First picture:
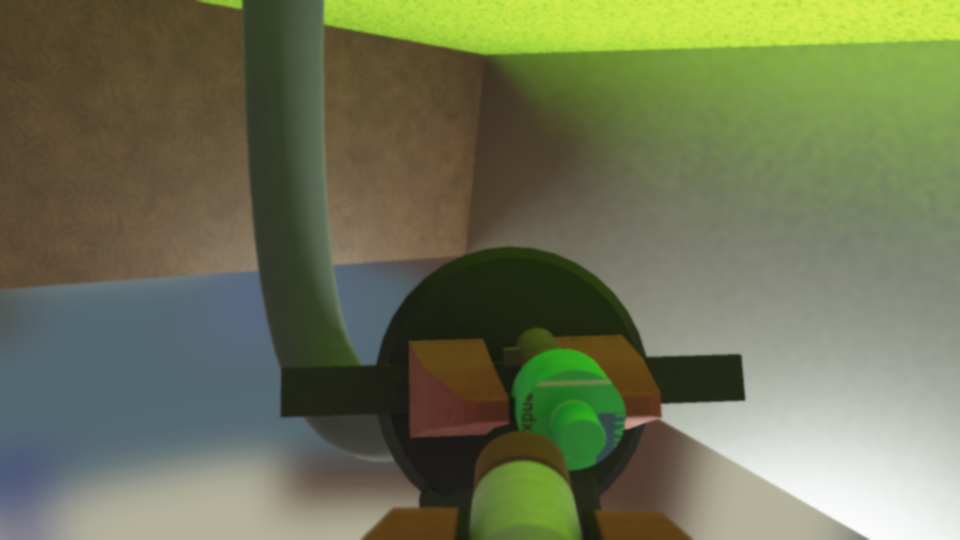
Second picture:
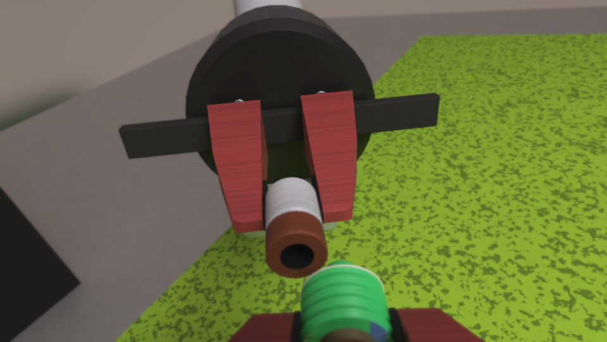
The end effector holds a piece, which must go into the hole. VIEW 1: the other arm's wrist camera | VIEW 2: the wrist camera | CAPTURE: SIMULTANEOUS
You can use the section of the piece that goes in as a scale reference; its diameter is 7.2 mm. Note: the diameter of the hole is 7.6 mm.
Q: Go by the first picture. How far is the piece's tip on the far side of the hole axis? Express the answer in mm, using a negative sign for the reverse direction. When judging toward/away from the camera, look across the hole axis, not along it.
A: -3.2
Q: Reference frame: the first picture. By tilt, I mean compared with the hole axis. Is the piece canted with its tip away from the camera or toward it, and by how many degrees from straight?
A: Tip away from the camera, 2°
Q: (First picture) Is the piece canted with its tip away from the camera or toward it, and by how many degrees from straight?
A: Tip away from the camera, 2°
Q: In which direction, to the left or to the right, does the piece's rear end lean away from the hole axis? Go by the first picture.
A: left
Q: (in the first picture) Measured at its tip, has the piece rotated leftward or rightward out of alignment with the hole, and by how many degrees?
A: Rightward, 6°
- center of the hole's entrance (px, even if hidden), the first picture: (521, 473)
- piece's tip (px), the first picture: (582, 440)
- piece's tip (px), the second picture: (340, 271)
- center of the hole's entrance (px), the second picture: (297, 256)
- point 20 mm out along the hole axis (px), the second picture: (305, 338)
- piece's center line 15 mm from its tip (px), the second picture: (345, 330)
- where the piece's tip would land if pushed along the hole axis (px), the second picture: (339, 267)
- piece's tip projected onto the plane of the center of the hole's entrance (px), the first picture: (583, 444)
